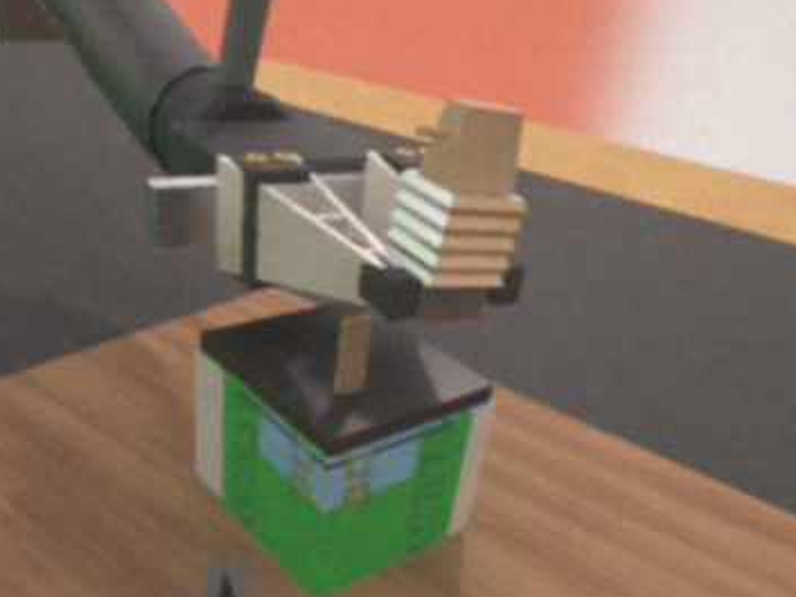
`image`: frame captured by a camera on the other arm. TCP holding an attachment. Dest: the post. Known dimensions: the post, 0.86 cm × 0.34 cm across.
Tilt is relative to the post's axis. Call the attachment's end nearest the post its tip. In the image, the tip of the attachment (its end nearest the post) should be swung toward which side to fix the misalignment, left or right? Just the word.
right
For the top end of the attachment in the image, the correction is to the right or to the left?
left
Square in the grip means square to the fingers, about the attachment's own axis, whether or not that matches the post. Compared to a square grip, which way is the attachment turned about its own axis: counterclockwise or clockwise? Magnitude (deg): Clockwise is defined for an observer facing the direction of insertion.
0°
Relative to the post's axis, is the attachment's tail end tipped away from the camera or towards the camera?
Away
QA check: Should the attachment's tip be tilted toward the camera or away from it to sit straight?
The tip should be tilted 3° away from the camera.
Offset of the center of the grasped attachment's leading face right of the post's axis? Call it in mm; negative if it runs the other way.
18.2
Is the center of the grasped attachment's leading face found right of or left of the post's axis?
Right
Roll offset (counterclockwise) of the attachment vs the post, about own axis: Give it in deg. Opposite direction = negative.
-9
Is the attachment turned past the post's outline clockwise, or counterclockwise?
clockwise
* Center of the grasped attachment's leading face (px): (431, 308)
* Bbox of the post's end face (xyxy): [345, 314, 368, 321]
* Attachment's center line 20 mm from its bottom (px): (452, 231)
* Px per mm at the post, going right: 4.0
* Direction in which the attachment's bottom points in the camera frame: [-0.20, 0.85, 0.49]
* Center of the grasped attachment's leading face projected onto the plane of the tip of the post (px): (428, 324)
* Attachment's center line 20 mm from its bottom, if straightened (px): (444, 231)
